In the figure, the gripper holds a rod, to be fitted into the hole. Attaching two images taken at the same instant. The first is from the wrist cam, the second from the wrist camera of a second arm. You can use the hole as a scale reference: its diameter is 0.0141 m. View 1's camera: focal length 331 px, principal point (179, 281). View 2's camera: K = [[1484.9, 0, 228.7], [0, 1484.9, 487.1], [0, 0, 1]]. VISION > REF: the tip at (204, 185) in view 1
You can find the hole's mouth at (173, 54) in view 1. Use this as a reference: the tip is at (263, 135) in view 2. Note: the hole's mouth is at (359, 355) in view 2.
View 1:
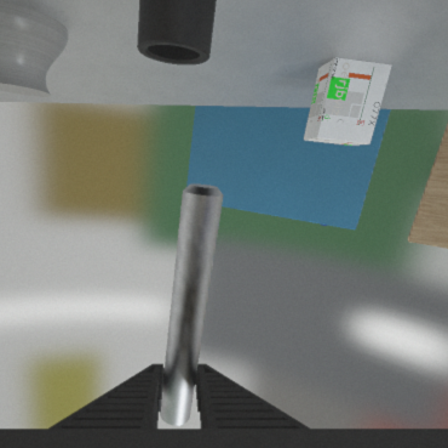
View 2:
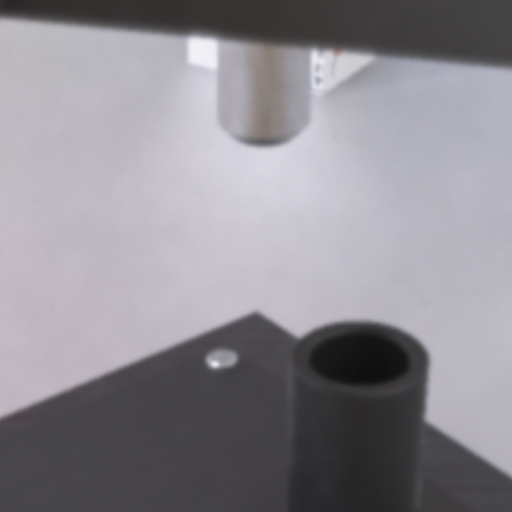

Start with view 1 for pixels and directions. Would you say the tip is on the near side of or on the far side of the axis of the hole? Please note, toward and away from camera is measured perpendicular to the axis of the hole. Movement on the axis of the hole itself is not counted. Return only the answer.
near side

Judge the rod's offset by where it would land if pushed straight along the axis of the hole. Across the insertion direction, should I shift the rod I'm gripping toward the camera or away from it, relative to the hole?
I should shift it away from the camera.

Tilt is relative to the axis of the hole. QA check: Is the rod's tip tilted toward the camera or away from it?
The tip is tilted 2° toward the camera.

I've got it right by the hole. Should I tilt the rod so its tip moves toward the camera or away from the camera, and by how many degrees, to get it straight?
Tip away from the camera, 2°

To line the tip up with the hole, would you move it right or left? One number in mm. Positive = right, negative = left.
-12.2
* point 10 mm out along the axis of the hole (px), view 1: (170, 96)
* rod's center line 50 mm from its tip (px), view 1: (184, 336)
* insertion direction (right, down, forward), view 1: [0.10, -0.93, -0.34]
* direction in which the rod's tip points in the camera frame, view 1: [0.10, -0.92, -0.38]
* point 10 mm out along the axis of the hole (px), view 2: (362, 293)
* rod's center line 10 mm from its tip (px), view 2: (264, 57)
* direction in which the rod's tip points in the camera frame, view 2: [0.00, 0.81, 0.59]
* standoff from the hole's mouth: 32.3 mm
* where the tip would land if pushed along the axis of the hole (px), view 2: (264, 350)
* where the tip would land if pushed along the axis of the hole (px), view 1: (220, 53)
